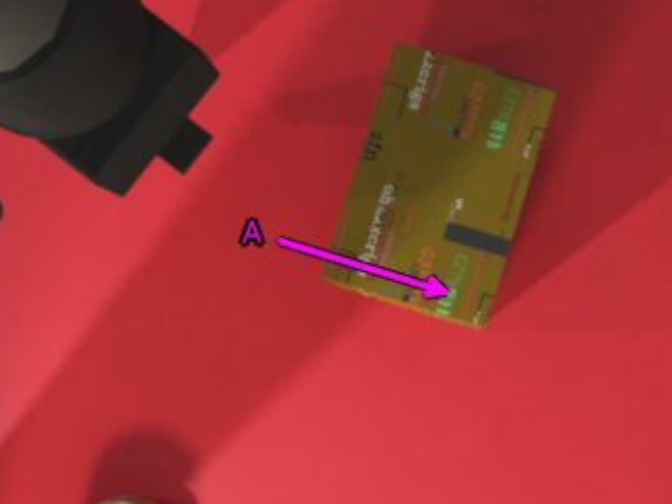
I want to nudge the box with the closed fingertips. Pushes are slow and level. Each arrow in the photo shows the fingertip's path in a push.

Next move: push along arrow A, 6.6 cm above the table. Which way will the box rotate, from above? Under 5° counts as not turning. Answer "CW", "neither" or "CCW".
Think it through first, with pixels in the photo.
The push goes from (280, 241) to (444, 291).
In the photo, it goes mostly right.
The center of mass is at (439, 196). Projected to the push's height, it's at (439, 191).
The push's line passes below the center of mass.
Pushing right, below the center of mass, turns it counterclockwise.
Answer: CCW
